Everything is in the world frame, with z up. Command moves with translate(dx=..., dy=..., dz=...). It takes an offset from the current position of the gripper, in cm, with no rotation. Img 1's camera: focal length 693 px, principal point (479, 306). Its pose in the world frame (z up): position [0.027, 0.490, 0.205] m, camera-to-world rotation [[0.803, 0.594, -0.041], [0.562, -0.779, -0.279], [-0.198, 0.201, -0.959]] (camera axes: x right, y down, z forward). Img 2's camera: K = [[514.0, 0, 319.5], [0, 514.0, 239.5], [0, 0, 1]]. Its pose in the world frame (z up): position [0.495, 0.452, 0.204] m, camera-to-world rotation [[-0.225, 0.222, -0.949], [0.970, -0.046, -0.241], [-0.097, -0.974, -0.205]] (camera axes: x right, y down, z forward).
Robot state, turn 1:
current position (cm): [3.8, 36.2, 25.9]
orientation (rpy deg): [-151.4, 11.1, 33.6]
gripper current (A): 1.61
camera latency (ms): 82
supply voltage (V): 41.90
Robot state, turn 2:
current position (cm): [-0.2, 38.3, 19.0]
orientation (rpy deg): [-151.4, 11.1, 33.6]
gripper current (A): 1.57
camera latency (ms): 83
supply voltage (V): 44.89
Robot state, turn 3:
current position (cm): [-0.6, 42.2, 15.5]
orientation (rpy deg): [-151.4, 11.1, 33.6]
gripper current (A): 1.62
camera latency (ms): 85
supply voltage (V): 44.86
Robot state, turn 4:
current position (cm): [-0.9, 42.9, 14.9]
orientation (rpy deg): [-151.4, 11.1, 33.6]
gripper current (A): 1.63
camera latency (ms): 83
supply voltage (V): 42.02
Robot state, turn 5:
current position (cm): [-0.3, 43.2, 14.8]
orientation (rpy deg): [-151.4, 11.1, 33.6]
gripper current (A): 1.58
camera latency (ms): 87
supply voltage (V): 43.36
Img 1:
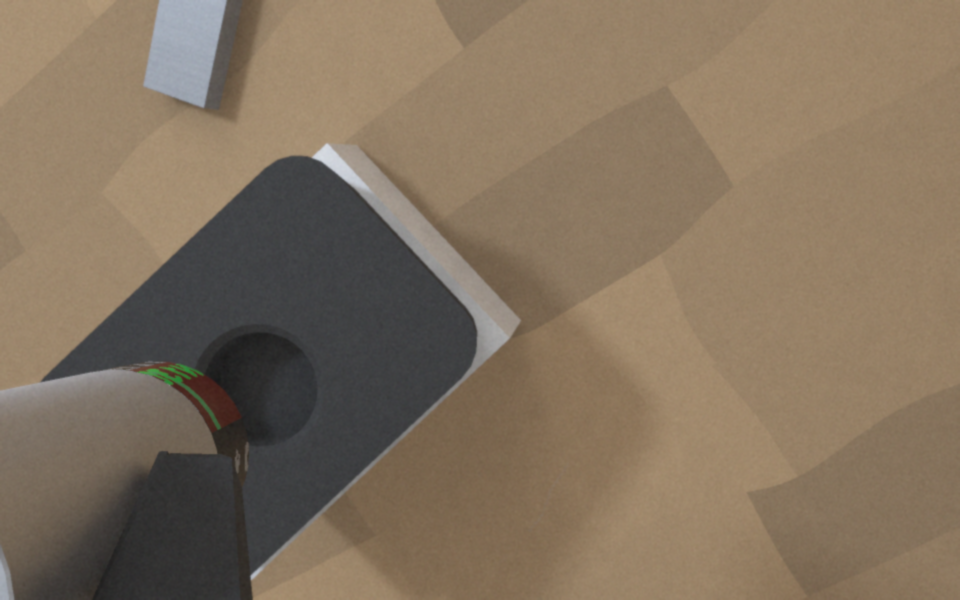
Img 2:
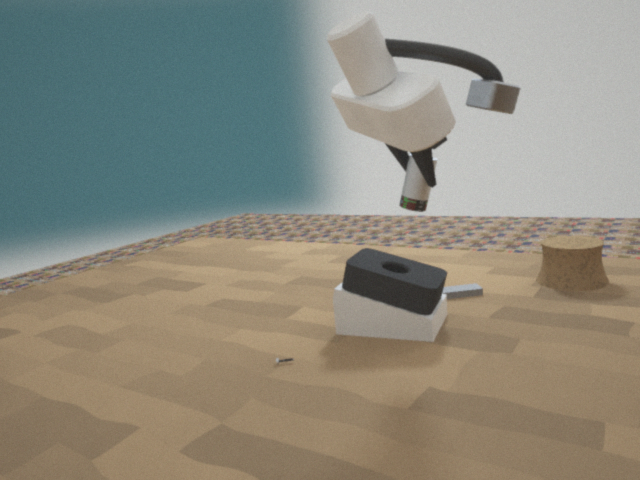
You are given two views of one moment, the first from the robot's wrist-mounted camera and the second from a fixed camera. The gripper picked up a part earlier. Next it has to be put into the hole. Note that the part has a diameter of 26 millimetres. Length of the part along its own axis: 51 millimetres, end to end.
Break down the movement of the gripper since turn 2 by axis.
[-0.1, 4.9, -4.2]

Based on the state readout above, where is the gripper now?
[-0.3, 43.2, 14.8]

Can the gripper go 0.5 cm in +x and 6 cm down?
translate(dx=0.5, dy=0.0, dz=-6.0)
